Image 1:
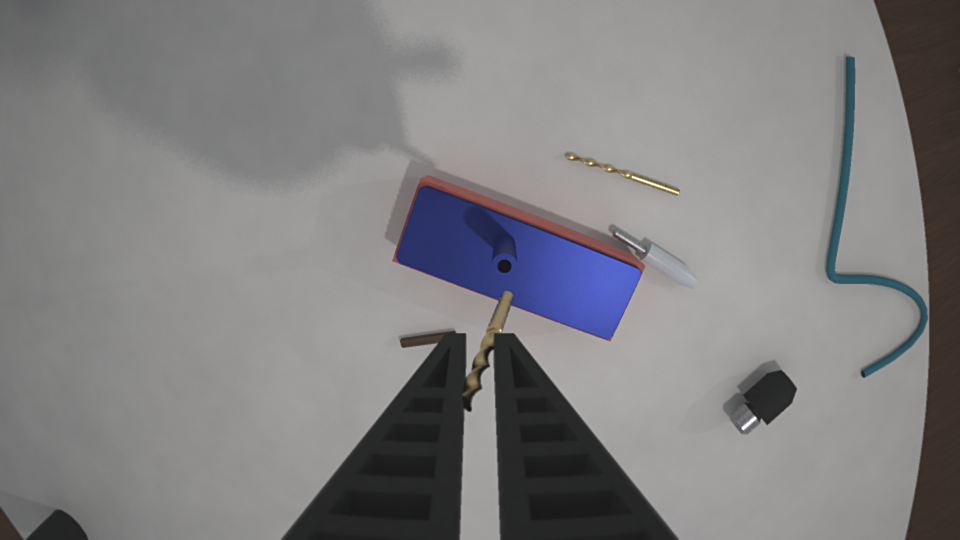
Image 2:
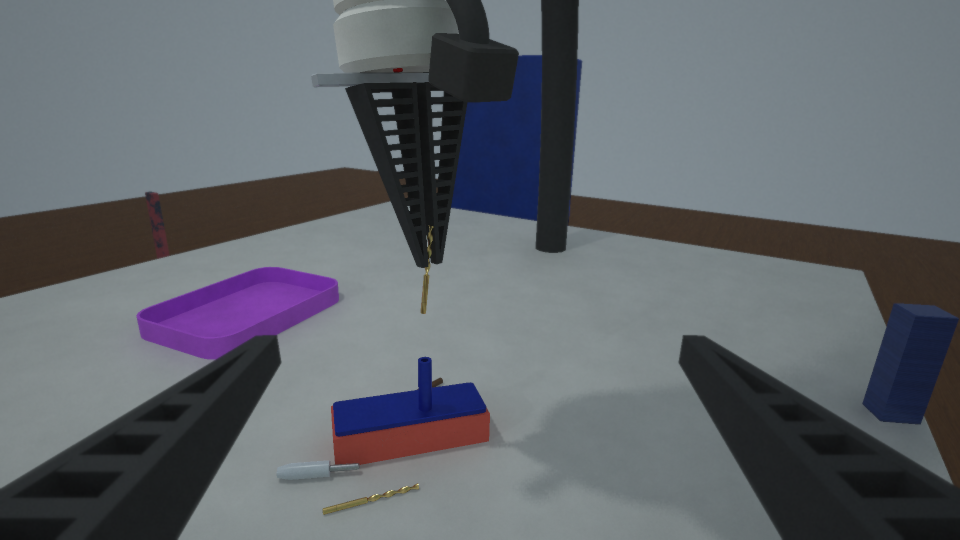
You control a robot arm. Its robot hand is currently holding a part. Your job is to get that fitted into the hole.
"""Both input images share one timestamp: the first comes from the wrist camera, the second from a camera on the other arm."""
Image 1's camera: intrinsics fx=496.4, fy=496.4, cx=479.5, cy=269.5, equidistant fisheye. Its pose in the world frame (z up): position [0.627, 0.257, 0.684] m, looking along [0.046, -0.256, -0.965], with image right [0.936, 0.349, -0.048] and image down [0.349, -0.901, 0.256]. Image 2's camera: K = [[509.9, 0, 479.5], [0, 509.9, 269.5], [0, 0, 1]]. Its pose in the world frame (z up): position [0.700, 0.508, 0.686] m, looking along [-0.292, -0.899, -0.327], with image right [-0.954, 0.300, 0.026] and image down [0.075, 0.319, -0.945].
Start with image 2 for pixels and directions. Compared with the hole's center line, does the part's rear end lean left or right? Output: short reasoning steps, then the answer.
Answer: Leading end at [423, 313]
50 mm back along its center line: [430, 235]
If it were straight, that would be at [422, 236]
The difference has a component of 8.1 px right
At about 1.68 px/mm, that's 8.1 / 1.68 = 4.8 mm
Its rear end leans asin(4.8 / 50) = 6° that way, so its leading end points left
Answer: Right
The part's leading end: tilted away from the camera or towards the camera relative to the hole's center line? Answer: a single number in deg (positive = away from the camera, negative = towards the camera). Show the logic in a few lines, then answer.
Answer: If it were straight, the part would be seen about 66° from end-on
It's seen about 71° from end-on
Its rear end leans 71 - 66 = 5° away from the camera, so its leading end points towards the camera
Answer: -5
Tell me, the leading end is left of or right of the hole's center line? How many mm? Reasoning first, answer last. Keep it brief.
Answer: Leading end at [423, 313], hole at [424, 360]
Gap along the axis ≈ 33.3 mm
Pushed straight in, it lands at [423, 360]
Its miss has a component of 1.1 px left
Scale that way ≈ 1.55 px/mm
Offset = 1.1 / 1.55 = 0.7 mm
Answer: Left, 0.7 mm
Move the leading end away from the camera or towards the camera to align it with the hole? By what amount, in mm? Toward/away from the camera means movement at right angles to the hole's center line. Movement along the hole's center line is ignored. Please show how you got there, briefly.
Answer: Image 2: leading end at [423, 313], hole at [424, 360]
Image 1: leading end at [507, 296], hole at [504, 266]
Let g be the gap along the axis, d the offset away from image 2's camera, and s the offset to the right in image 2
s ≈ -0.7 mm
In image 2 it looks 28.9 mm out along the axis: 0.87 g + 0.49 d = 28.9
In image 1 it looks 8.4 mm out along the axis: 0.25 g + 0.82 d - 0.52 s = 8.4
Solving: g = 33.4 mm, d = -0.4 mm
Answer: Away, 0.4 mm
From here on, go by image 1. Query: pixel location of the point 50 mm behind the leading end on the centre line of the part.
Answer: [472, 387]
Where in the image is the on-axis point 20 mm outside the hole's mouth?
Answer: [504, 283]
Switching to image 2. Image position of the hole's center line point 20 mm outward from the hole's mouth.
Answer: [424, 332]
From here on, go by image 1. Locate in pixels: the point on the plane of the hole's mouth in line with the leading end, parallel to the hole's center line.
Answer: [506, 266]
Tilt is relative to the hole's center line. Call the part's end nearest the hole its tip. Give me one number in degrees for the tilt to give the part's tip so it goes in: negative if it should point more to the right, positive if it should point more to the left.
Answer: +7°
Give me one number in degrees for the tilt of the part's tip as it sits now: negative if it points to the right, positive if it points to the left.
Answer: -7°
